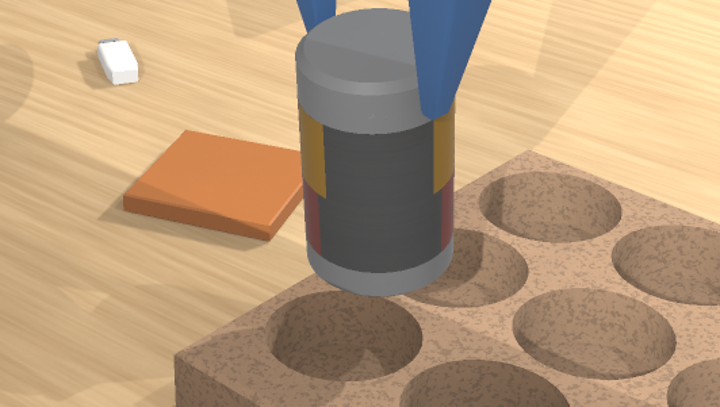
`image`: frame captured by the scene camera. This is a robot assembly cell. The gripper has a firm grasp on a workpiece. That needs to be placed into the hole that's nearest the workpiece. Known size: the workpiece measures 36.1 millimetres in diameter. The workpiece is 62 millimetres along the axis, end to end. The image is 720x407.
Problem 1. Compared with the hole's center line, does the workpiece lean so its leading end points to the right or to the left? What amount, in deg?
3° right
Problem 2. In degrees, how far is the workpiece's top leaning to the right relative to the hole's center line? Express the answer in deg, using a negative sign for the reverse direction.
-3
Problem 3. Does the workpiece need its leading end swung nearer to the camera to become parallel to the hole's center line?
Yes
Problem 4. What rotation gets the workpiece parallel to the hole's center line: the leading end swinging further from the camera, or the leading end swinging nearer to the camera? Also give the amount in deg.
7° nearer
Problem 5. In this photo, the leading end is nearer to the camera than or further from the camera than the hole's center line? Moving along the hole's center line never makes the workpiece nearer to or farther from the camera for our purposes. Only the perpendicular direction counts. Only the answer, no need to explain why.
Further
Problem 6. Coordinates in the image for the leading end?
(379, 255)
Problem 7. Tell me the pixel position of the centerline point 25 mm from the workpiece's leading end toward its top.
(377, 174)
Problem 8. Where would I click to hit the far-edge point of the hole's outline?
(345, 290)
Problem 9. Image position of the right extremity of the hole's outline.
(422, 337)
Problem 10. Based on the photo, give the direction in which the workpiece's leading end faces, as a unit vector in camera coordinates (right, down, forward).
[0.11, 0.80, 0.59]
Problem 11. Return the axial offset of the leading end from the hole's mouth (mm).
18.7
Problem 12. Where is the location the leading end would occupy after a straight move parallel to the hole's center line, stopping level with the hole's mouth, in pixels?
(377, 317)
